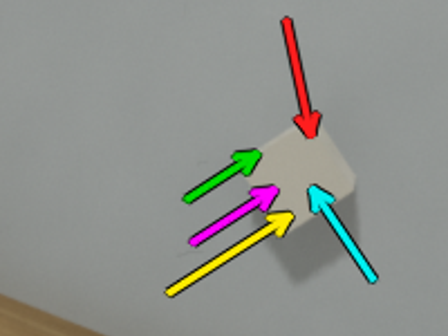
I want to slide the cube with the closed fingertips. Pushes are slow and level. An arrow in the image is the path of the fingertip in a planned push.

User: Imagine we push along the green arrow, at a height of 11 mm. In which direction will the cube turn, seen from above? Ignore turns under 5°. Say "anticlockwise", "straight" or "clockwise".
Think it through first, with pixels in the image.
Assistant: The push goes from [187, 199] to [256, 154].
In the image, it goes mostly right.
The center of mass is at [299, 172].
The push's line passes above the center of mass.
Pushing right, above the center of mass, turns it clockwise.
Answer: clockwise
